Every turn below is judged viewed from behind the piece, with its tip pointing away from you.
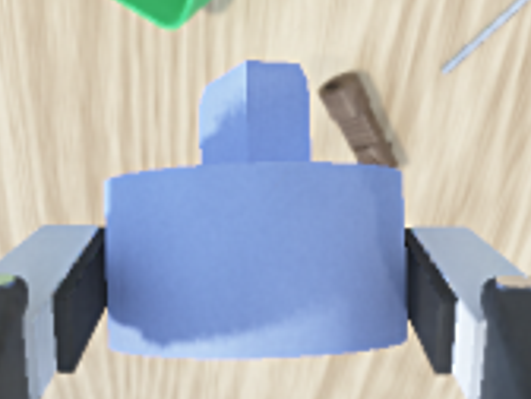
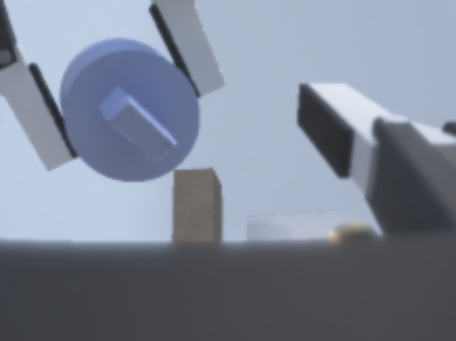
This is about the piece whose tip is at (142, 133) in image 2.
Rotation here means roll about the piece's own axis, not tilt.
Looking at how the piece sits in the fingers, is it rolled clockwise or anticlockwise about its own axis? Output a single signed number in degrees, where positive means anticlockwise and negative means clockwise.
-20
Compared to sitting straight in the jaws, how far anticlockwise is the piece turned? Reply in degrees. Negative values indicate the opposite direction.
-20
